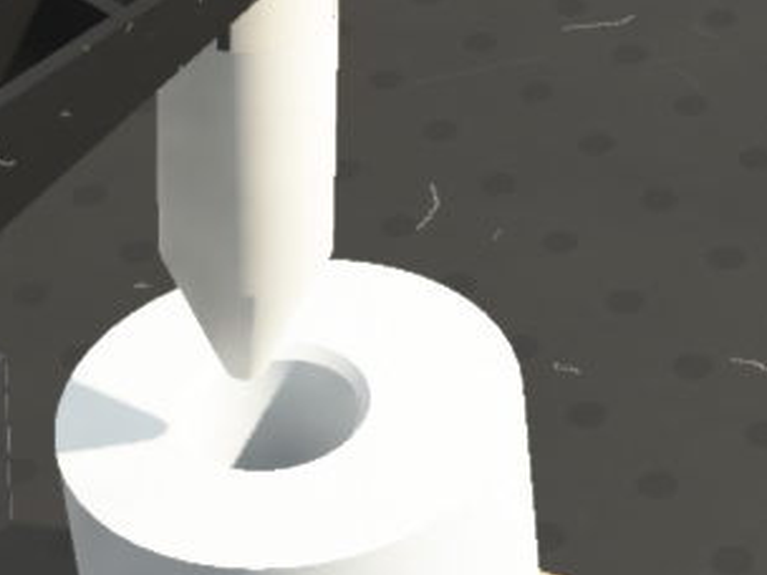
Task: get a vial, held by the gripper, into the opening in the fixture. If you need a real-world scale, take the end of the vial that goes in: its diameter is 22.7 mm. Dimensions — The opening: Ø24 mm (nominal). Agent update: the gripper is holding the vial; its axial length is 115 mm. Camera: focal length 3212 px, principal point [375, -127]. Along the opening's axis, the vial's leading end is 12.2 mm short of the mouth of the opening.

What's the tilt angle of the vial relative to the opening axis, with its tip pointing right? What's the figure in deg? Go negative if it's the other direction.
-6.8

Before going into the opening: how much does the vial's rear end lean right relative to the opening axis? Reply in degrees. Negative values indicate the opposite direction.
+6.8

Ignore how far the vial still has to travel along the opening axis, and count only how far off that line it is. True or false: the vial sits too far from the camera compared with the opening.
False

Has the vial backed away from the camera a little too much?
No

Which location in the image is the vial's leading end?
[244, 367]

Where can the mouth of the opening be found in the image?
[272, 404]

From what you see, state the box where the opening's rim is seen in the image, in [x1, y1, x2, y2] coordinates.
[186, 349, 358, 462]

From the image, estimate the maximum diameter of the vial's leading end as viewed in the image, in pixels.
42

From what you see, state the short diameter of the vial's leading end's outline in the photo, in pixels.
26

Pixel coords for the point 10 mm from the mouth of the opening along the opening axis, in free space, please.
[264, 347]

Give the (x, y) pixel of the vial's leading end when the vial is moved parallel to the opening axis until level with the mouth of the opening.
[254, 437]
